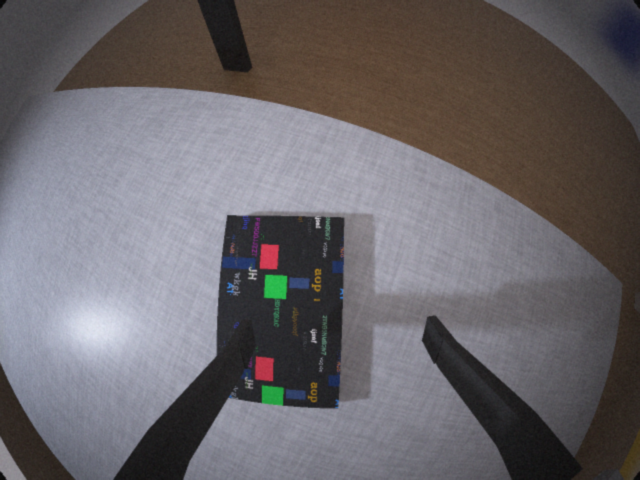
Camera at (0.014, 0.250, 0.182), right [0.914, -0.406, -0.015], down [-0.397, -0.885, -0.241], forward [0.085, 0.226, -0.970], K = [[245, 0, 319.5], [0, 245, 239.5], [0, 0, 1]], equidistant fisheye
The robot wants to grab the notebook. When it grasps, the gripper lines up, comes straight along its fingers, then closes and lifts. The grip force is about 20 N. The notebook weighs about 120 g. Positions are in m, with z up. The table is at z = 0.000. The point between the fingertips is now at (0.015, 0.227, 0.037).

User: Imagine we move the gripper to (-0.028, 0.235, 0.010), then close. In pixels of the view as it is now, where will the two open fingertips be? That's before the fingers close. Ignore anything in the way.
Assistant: (209, 336) and (350, 342)

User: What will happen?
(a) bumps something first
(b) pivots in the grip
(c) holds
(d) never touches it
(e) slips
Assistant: c

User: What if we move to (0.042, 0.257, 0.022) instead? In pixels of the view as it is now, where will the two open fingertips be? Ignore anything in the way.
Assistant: (278, 273) and (429, 270)

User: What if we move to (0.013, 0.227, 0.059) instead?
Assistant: (238, 338) and (437, 334)

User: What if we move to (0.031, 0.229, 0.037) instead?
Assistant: (275, 320) and (442, 314)

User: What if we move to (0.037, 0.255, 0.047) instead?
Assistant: (264, 273) and (441, 270)
